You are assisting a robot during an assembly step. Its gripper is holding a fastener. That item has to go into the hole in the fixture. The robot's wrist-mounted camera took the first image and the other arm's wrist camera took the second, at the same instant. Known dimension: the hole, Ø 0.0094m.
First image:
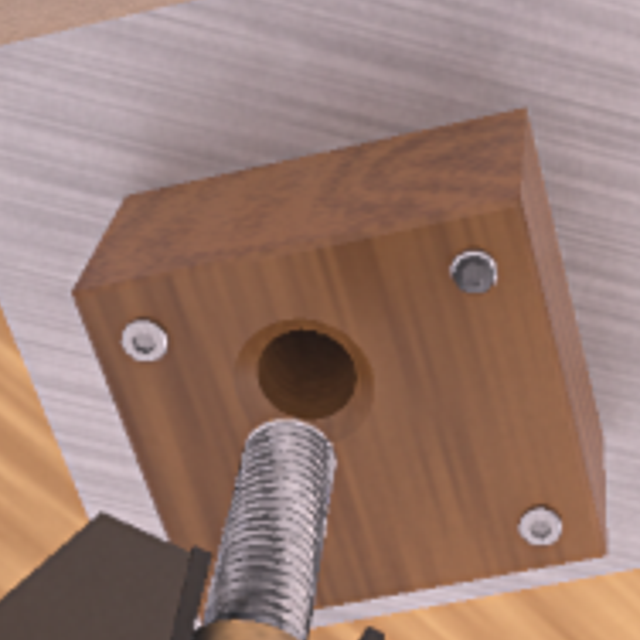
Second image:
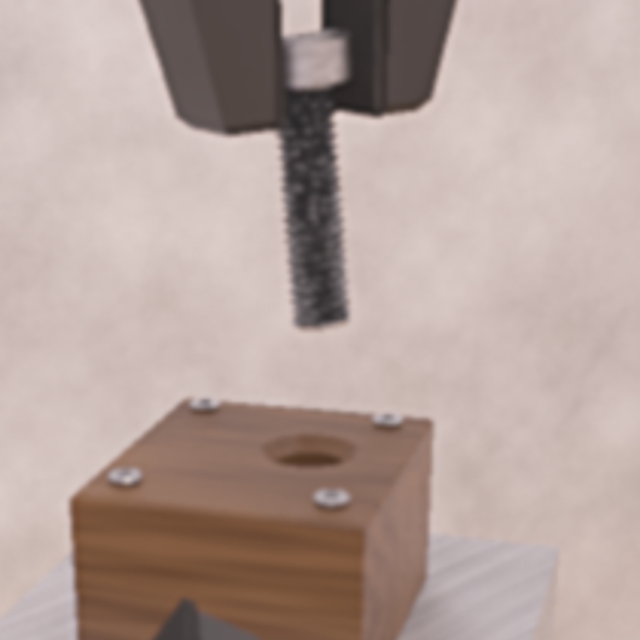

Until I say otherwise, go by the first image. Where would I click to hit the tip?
(290, 455)

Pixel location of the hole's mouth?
(304, 384)

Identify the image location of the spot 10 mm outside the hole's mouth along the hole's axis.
(290, 434)

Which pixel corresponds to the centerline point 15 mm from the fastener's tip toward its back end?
(268, 563)

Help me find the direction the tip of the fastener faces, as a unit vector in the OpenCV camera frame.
[0.01, -0.62, 0.78]

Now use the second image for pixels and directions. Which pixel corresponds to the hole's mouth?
(309, 450)

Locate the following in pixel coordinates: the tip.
(321, 323)

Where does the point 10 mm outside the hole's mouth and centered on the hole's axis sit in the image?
(310, 378)

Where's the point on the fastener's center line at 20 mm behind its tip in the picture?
(308, 164)

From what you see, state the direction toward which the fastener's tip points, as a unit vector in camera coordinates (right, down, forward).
[0.12, 0.93, 0.34]

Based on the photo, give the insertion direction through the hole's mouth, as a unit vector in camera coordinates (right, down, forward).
[0.03, 0.93, 0.38]

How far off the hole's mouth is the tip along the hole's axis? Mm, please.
18 mm

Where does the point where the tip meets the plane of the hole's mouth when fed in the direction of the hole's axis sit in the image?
(320, 455)

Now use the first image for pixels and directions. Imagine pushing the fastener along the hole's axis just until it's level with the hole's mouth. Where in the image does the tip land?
(315, 363)

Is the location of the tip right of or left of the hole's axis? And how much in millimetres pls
0 mm

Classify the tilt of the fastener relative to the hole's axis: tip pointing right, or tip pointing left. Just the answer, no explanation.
left

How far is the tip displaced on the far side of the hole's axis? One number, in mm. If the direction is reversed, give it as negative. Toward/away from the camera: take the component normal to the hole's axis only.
-2

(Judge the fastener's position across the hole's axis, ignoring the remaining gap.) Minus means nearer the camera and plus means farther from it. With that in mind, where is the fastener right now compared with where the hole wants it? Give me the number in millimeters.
-2 mm

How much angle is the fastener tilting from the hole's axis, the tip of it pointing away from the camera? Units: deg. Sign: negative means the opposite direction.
-5
